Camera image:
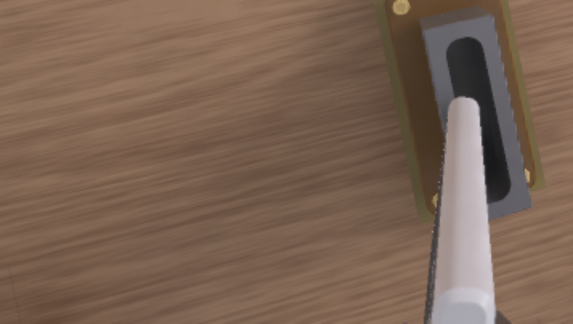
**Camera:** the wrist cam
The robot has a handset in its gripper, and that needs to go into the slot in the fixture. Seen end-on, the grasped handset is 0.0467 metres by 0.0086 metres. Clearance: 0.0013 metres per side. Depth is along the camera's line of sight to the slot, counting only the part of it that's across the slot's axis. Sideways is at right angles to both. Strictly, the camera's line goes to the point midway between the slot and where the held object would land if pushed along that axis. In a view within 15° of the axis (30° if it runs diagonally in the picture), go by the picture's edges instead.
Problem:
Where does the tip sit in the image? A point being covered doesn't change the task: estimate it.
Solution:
(455, 176)
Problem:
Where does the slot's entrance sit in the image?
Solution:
(478, 120)
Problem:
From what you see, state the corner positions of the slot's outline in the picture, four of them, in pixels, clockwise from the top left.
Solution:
(443, 42), (480, 33), (513, 196), (477, 207)
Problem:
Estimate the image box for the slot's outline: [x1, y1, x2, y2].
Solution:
[443, 33, 513, 207]
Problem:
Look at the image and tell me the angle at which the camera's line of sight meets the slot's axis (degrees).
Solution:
15°
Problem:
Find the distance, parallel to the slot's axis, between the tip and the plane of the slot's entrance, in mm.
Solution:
Unclear from nearly end-on: probably 0 to 21 mm. A look from the side would help.
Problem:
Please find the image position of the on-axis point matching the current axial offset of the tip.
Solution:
(479, 121)
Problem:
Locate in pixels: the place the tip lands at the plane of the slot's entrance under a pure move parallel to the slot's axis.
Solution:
(454, 174)
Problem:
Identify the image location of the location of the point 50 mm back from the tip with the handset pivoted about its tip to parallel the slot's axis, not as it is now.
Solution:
(473, 249)
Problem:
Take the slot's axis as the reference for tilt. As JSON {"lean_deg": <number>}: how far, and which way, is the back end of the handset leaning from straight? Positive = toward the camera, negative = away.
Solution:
{"lean_deg": -2}
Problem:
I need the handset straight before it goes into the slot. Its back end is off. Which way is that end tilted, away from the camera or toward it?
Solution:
Away from the camera.
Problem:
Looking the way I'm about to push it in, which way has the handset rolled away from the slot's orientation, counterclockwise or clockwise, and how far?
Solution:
Clockwise, 19°.
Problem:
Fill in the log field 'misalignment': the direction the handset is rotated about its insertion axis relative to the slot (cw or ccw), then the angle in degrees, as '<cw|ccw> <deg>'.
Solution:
cw 19
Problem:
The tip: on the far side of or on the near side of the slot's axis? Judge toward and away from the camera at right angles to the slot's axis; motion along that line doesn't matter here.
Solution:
Far side
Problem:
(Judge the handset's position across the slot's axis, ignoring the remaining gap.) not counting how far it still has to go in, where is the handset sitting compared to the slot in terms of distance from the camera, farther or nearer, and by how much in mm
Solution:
farther, 11.9 mm
